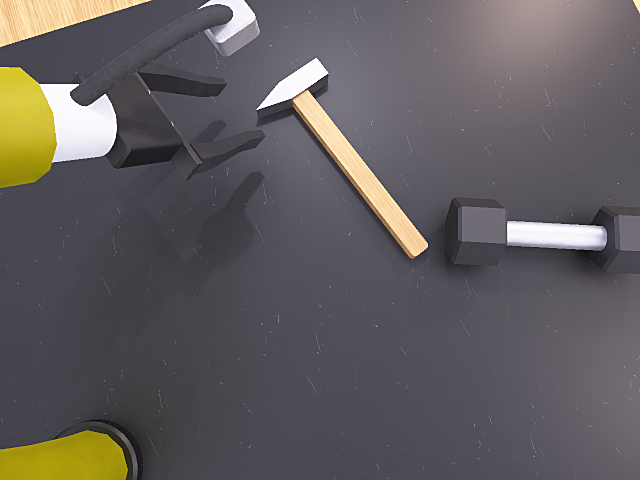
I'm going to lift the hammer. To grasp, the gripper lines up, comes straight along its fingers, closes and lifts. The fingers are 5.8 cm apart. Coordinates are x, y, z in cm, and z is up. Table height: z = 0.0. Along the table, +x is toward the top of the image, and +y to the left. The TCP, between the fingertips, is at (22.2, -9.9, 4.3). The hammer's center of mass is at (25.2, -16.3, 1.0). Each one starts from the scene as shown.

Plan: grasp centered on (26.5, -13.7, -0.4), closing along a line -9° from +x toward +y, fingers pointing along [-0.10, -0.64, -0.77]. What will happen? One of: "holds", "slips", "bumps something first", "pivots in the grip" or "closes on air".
bumps something first

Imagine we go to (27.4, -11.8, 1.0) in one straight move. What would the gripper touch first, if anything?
The hammer

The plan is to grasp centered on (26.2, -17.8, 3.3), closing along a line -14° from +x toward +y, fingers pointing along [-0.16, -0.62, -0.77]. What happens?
The fingers miss it, and close on air.

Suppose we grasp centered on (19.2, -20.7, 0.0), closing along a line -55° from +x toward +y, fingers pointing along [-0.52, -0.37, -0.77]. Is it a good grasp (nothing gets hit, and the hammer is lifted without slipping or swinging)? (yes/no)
no

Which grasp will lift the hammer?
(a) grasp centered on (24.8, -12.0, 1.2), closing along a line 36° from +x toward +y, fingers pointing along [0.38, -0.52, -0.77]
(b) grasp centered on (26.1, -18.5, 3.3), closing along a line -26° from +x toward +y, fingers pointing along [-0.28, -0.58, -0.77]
(a)

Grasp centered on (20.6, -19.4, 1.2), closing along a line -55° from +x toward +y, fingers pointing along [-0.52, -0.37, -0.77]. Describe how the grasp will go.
It's held firmly, and lifts cleanly.

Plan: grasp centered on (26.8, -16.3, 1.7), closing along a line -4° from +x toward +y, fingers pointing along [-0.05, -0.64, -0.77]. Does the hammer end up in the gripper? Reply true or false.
false
